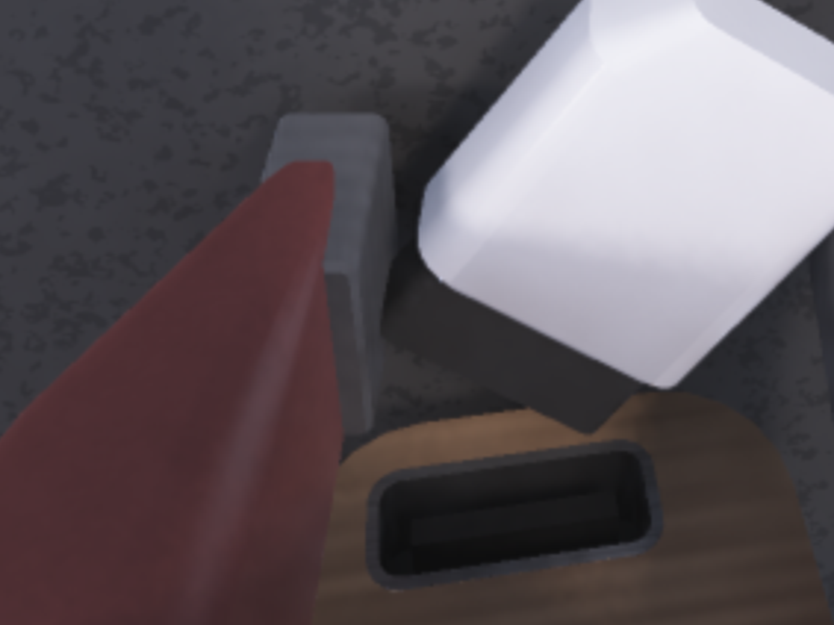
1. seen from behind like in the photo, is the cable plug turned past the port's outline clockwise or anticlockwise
clockwise
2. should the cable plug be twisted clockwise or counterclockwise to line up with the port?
counterclockwise
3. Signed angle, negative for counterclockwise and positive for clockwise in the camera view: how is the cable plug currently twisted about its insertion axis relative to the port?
9°
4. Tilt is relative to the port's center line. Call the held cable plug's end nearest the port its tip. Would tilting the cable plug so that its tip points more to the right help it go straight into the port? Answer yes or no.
yes
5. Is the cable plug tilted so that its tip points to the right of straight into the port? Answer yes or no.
no
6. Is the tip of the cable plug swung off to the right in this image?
No.
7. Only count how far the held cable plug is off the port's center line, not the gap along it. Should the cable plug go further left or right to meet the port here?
right
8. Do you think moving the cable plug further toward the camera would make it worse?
No
